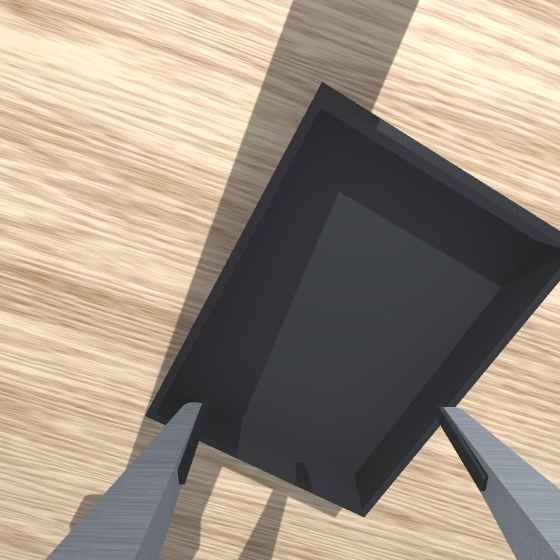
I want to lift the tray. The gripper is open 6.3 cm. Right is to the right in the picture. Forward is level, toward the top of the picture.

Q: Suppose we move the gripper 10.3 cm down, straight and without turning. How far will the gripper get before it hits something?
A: About 9.1 cm
